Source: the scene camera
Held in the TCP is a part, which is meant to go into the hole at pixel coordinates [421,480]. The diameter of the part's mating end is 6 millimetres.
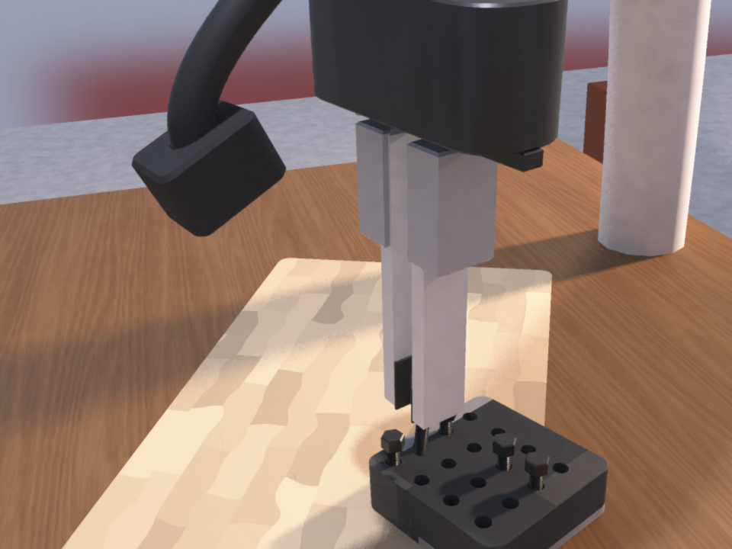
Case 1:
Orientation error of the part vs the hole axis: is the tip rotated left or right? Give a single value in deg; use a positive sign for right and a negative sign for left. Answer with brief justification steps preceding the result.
Tip at [419, 451]
10 mm back along its center line: [421, 434]
If it were straight, that would be at [419, 432]
The difference has a component of 2.3 px right
At about 2.33 px/mm, that's 2.3 / 2.33 = 1.0 mm
Its rear end leans asin(1.0 / 10) = 6° that way, so its tip points left
Final answer: -6

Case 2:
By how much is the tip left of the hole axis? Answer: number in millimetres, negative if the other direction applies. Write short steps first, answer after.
Tip at [419, 451], hole at [421, 480]
Gap along the axis ≈ 7.5 mm
Pushed straight in, it lands at [420, 465]
Its miss has a component of 1.1 px left
Scale that way ≈ 2.31 px/mm
Offset = 1.1 / 2.31 = 0.5 mm
Final answer: 0.5

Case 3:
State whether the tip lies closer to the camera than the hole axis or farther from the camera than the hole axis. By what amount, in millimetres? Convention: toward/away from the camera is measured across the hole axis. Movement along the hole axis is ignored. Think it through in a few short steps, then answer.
Tip at [419, 451], hole at [421, 480]
Gap along the axis ≈ 7.5 mm
Pushed straight in, it lands at [420, 465]
Its miss has a component of 14.9 px farther from the camera
Scale that way ≈ 1.48 px/mm
Offset = 14.9 / 1.48 = 10.1 mm
Final answer: 10.1 mm farther
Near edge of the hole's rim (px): [421, 485]
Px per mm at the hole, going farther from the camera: 1.5
